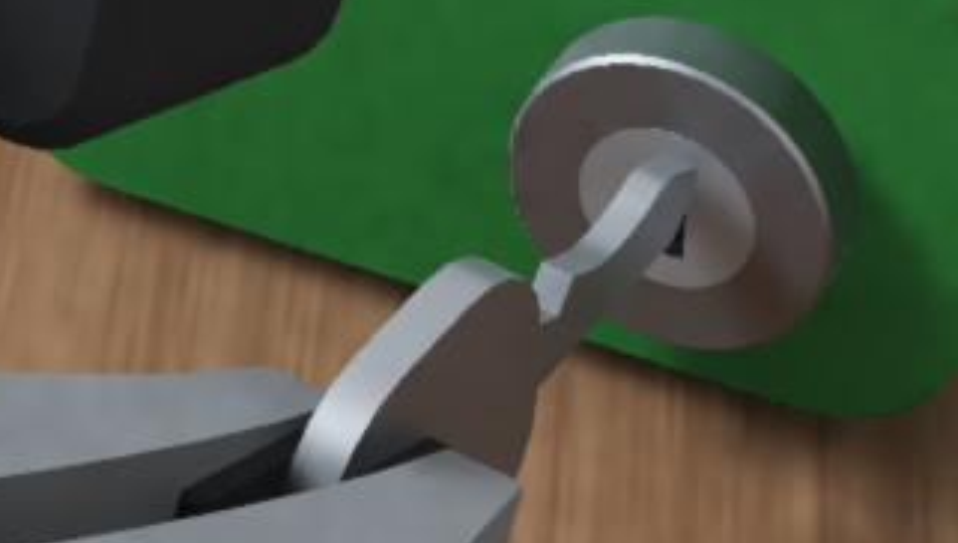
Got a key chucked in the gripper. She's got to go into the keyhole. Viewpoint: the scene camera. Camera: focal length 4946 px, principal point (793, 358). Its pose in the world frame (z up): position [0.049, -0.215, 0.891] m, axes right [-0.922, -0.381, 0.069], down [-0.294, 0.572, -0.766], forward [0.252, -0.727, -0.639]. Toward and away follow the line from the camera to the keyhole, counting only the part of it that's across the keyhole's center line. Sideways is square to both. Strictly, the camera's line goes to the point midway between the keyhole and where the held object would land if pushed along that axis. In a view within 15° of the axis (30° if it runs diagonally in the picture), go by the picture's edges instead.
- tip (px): (681, 171)
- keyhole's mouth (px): (666, 208)
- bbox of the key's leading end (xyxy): [665, 152, 697, 190]
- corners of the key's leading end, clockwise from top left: (666, 152), (697, 166), (695, 190), (665, 176)
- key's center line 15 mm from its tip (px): (568, 294)
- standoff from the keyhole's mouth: 0.5 mm
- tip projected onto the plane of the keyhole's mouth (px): (683, 168)

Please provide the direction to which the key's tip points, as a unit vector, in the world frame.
[-0.14, -0.98, 0.10]

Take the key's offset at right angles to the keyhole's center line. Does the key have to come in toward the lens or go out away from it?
out

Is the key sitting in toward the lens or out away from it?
in

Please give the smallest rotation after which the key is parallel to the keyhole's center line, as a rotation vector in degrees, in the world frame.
[6, 0, 8]

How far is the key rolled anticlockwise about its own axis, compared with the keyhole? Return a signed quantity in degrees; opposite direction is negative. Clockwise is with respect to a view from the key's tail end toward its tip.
-3

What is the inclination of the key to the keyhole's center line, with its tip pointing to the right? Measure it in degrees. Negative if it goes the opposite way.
+5

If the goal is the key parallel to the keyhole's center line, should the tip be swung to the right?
no

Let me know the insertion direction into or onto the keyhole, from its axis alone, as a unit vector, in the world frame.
[0.00, -1.00, 0.00]

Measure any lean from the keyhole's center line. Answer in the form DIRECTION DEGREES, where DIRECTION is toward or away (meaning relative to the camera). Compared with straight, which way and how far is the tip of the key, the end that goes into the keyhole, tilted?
toward 9

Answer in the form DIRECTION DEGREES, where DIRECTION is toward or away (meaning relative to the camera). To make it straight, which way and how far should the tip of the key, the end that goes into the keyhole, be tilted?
away 9

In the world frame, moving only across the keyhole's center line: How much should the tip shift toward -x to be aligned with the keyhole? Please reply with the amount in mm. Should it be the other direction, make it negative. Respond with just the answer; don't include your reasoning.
-1.1
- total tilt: 10°
